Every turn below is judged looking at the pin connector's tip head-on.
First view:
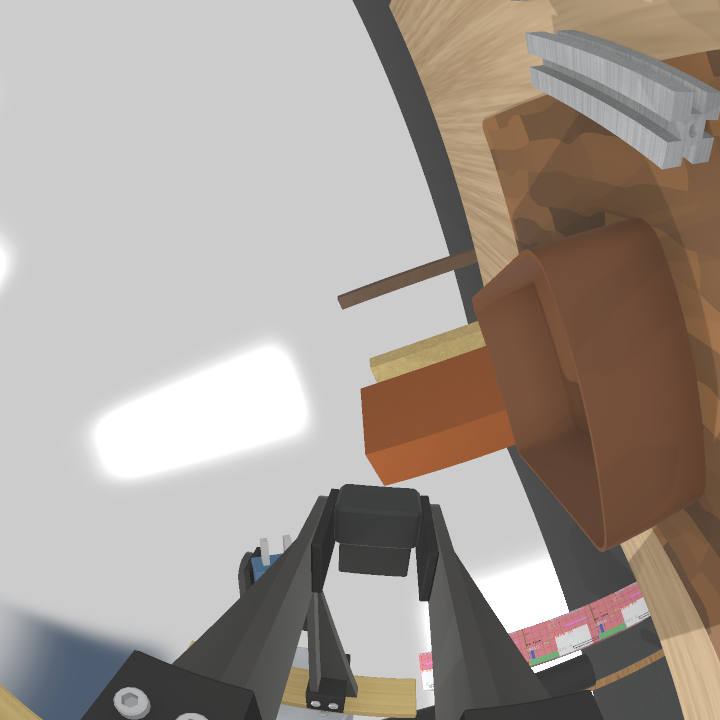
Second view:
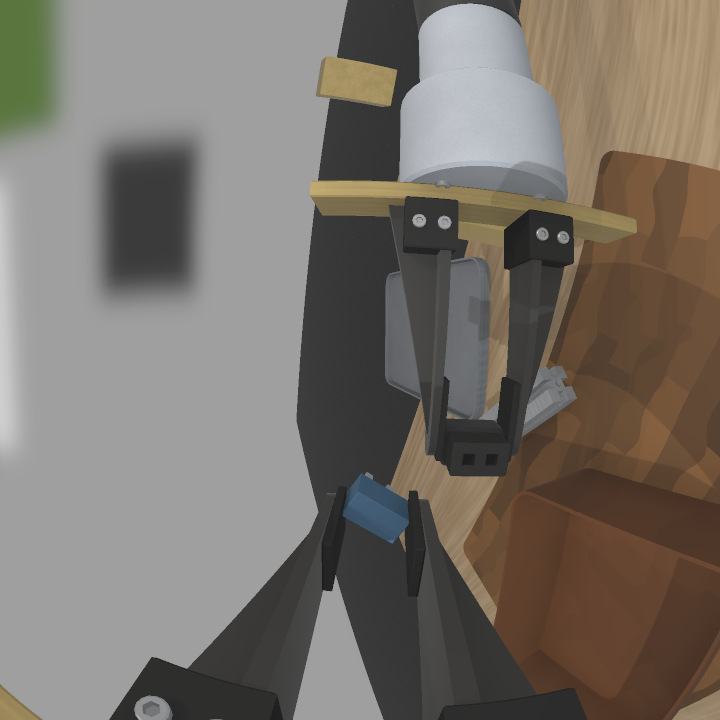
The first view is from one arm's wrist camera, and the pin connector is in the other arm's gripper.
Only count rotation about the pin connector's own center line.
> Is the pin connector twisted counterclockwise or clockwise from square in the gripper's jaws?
counterclockwise

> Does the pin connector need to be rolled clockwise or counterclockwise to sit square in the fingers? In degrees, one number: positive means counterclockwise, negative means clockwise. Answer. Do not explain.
-30
